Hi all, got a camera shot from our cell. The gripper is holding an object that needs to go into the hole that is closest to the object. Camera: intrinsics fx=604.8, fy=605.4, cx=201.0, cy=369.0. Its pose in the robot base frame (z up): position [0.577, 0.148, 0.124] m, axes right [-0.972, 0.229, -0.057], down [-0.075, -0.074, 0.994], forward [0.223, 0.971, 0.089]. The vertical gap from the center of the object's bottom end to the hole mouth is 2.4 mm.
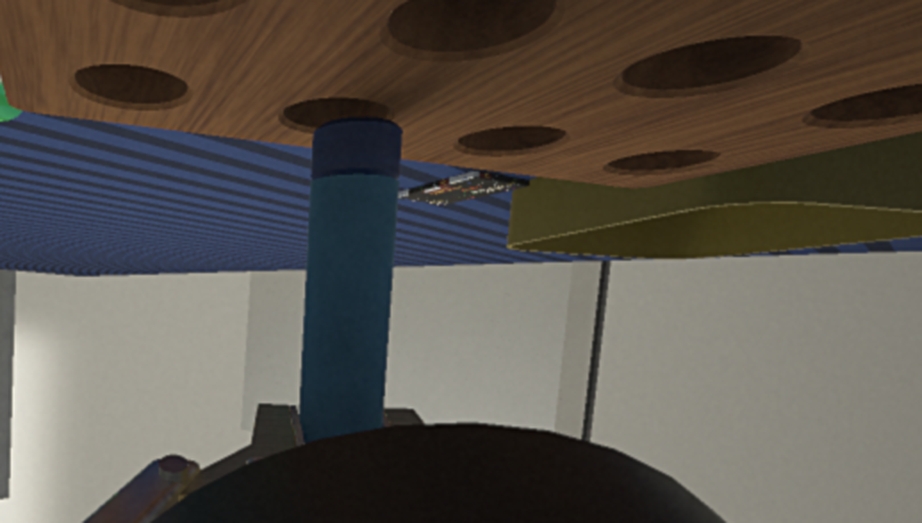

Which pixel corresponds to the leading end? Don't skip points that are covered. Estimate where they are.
[357, 127]
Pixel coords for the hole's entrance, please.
[335, 118]
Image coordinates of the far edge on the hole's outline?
[334, 133]
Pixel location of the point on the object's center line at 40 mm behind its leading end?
[343, 361]
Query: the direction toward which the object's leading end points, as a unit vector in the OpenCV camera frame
[0.03, -0.99, -0.12]
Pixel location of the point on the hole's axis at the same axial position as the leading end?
[334, 131]
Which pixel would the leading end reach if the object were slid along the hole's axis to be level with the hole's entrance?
[358, 113]
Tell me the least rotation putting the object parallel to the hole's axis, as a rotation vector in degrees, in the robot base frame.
[2, 1, 0]
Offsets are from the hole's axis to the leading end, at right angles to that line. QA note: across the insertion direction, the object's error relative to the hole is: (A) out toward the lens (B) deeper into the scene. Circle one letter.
A
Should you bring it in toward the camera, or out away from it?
Out away from it
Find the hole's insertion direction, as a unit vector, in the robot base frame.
[0.00, 0.00, -1.00]
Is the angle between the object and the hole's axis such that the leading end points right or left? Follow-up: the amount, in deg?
Left, 1°
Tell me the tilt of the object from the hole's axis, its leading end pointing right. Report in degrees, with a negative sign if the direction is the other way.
-1
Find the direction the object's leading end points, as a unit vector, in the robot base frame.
[0.02, -0.04, -1.00]
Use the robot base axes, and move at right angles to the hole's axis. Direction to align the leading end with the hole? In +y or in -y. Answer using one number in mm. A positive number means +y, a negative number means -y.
2.3
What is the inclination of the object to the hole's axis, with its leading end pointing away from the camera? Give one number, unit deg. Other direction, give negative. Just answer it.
-2
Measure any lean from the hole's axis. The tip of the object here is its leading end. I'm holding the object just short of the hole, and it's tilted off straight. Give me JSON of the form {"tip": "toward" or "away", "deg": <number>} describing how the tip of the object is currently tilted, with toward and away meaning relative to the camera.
{"tip": "toward", "deg": 2}
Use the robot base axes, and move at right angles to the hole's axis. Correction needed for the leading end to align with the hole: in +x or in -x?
+x
